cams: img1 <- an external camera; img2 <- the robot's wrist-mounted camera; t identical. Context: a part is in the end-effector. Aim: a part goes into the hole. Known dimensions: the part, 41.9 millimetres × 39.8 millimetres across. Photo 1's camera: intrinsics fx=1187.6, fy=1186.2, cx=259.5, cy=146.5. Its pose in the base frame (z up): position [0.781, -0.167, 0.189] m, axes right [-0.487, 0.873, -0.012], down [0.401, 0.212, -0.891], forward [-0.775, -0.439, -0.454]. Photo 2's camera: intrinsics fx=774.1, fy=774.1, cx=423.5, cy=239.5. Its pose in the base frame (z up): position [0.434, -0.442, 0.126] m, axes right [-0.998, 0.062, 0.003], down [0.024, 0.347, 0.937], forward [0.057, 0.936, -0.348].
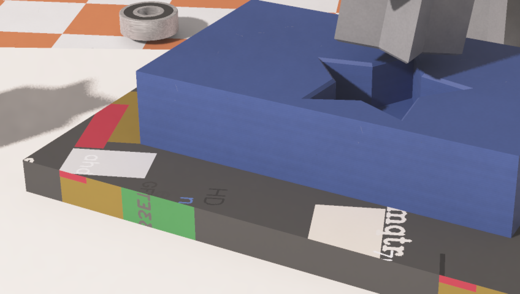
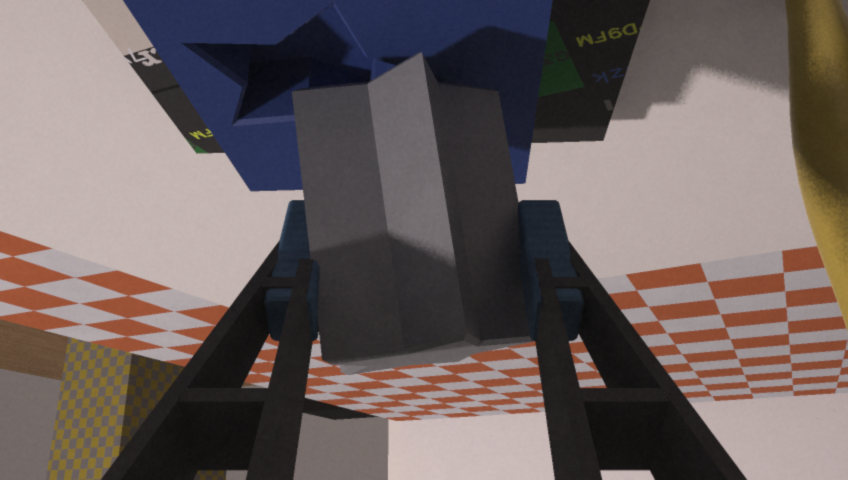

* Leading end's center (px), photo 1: (393, 42)
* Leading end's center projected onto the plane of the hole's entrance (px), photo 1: (393, 61)
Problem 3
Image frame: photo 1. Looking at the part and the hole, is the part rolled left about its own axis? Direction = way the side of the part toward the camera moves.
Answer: Yes
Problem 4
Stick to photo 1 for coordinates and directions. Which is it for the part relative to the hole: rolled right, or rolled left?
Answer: Left
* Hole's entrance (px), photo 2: (314, 84)
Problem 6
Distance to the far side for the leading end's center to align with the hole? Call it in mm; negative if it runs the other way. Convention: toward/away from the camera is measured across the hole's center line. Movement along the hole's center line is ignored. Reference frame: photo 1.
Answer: -16.5
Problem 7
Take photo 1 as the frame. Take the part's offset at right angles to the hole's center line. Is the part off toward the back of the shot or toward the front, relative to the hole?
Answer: Toward the back
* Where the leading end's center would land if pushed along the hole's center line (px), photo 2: (390, 73)
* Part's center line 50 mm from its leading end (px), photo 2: (426, 347)
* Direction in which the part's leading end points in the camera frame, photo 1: [-0.15, 0.91, 0.39]
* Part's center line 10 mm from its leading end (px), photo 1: (400, 12)
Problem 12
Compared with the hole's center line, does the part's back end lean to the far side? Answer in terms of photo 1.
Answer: Yes
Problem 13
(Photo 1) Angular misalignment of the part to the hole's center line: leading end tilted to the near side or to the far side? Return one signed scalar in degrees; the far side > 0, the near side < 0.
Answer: -5
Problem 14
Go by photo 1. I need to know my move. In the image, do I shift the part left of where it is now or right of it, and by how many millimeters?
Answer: Left of it, 3.3 mm
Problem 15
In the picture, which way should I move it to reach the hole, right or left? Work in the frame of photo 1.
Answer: left
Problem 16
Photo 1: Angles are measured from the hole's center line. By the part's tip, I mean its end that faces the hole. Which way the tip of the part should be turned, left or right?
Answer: It should be turned to the right.
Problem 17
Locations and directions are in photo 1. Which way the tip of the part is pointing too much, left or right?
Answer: It points too much to the left.
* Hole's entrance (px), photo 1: (381, 82)
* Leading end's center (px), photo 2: (390, 102)
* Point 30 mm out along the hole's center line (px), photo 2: (307, 216)
